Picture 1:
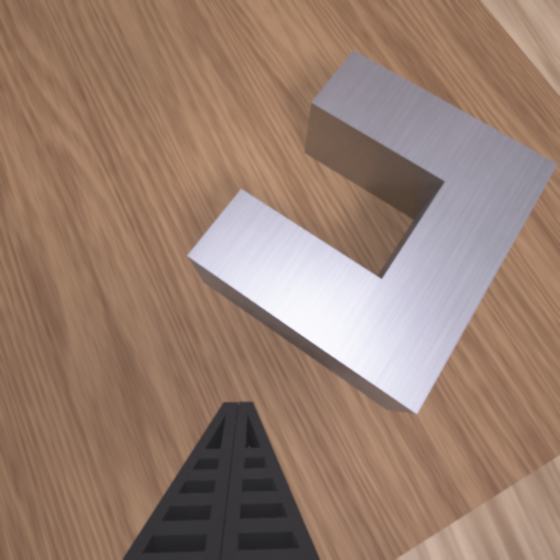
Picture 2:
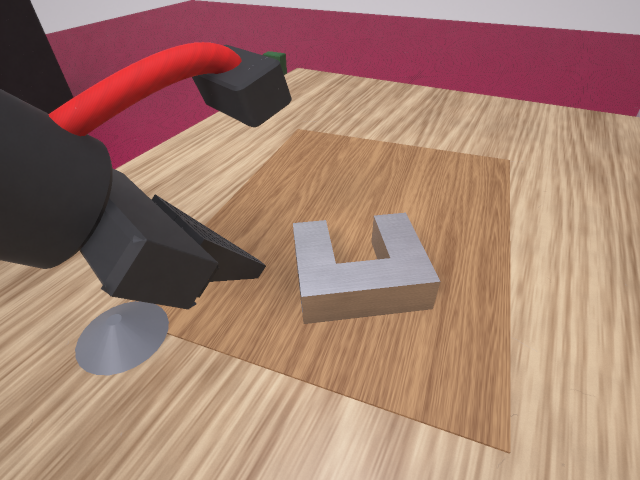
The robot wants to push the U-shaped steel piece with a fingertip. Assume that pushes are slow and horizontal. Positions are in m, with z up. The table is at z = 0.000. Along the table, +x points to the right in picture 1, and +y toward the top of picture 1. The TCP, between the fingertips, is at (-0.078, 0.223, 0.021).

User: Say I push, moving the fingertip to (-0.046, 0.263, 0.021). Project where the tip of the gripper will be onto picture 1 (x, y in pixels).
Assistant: (336, 292)

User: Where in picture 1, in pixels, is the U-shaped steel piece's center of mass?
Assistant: (382, 234)

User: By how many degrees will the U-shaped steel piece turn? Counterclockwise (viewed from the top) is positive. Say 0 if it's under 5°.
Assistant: 0
